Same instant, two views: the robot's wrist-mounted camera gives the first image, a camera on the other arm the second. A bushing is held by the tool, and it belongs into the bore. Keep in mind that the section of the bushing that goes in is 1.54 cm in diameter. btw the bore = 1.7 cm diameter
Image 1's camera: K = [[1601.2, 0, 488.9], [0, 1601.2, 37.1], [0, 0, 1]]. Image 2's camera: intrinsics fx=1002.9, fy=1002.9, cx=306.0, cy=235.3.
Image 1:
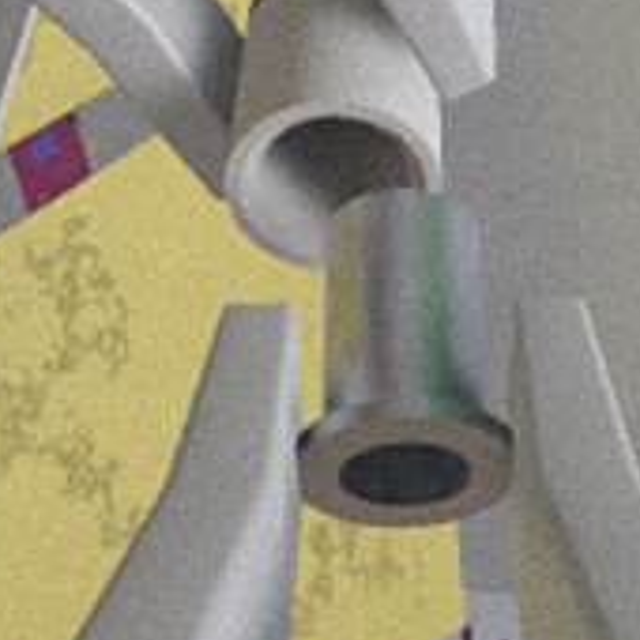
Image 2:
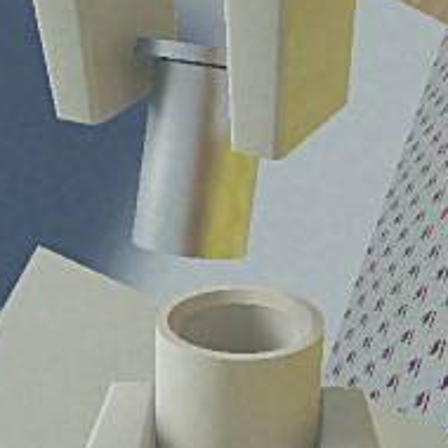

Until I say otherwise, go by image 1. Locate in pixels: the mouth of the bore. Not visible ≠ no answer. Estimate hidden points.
[333, 189]

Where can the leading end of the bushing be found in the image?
[401, 235]

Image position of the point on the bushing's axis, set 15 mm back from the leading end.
[403, 363]

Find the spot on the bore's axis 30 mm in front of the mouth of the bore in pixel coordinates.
[322, 395]

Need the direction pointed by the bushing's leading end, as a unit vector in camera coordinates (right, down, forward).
[-0.05, -0.73, 0.68]

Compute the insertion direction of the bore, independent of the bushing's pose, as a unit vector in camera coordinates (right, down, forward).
[-0.05, -0.55, 0.84]

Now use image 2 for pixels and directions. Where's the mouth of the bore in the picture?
[240, 319]

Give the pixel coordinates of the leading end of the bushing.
[189, 247]

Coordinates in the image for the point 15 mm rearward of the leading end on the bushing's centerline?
[204, 137]

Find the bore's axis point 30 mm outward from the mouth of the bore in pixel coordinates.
[246, 106]

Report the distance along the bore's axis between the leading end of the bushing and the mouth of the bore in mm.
9.6 mm

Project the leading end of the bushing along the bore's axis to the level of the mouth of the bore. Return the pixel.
[188, 311]

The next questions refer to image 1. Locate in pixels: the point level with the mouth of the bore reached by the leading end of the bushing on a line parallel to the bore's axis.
[401, 176]

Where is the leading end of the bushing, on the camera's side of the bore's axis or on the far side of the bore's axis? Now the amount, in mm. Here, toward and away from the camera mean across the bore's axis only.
2.0 mm to the camera's side

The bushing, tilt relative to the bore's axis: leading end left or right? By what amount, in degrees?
1° left

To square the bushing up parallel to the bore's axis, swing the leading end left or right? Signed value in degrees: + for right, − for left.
1

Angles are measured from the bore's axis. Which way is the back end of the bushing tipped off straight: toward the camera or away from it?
The back end is tipped away from the camera.

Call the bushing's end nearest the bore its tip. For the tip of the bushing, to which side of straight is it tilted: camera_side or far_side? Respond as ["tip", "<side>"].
["tip", "camera_side"]

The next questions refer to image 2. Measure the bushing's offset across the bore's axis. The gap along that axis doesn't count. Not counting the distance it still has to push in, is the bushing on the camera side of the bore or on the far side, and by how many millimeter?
On the far side, 2.2 mm.

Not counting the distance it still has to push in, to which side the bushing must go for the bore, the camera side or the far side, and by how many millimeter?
To the camera side, 2.2 mm.
